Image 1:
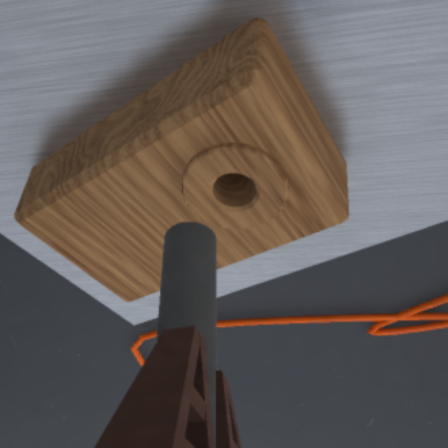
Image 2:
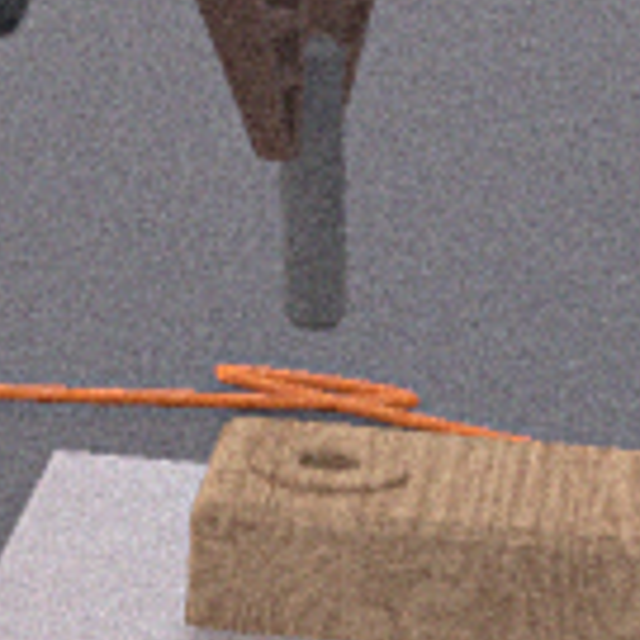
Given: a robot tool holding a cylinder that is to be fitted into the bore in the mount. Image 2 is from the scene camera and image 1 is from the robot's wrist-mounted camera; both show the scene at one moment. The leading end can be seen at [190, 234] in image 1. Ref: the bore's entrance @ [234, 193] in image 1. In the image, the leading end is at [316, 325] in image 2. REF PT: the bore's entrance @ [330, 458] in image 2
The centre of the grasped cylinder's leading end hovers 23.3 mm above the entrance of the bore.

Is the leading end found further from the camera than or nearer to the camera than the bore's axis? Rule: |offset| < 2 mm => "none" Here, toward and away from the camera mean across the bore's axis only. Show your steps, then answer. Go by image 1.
Image 1: leading end at [190, 234], bore at [234, 193]
Image 2: leading end at [316, 325], bore at [330, 458]
Let g be the gap along the axis, d the offset away from image 1's camera, and s the offset to the right in image 1
s ≈ -7.2 mm
In image 1 it looks 7.3 mm out along the axis: 0.69 g + 0.73 d + 0.03 s = 7.3
In image 2 it looks 18.0 mm out along the axis: 0.95 g + 0.22 d + 0.22 s = 18.0
Solving: g = 23.3 mm, d = -11.8 mm
Answer: Nearer
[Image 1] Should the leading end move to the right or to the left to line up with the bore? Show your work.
Leading end at [190, 234], bore at [234, 193]
Gap along the axis ≈ 23.3 mm
Pushed straight in, it lands at [204, 142]
Its miss has a component of 35.4 px to the left
Scale that way ≈ 4.9 px/mm
Offset = 35.4 / 4.9 = 7.2 mm
Answer: Right
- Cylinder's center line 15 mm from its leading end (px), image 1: [187, 305]
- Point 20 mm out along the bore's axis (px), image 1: [226, 266]
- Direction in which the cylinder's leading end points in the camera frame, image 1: [0.00, -0.87, 0.50]
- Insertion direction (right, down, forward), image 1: [0.09, -0.87, 0.48]
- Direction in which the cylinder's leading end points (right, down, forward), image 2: [0.03, 0.98, 0.21]
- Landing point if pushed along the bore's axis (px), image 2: [306, 487]
